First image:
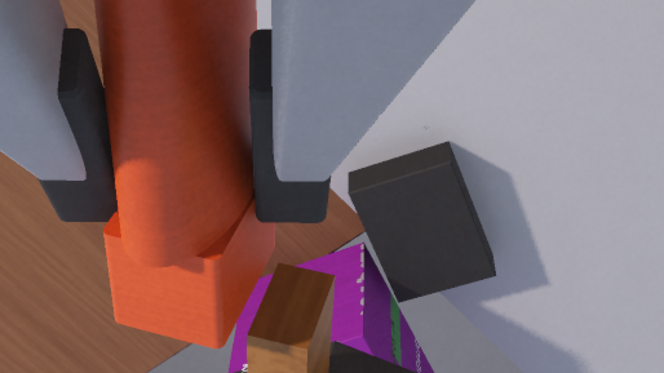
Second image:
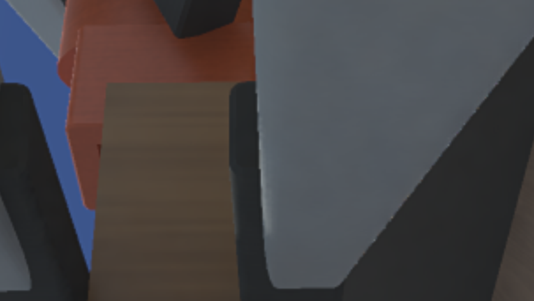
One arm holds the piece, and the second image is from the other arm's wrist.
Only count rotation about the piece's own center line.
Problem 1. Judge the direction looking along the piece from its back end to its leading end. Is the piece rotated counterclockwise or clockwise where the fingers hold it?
clockwise
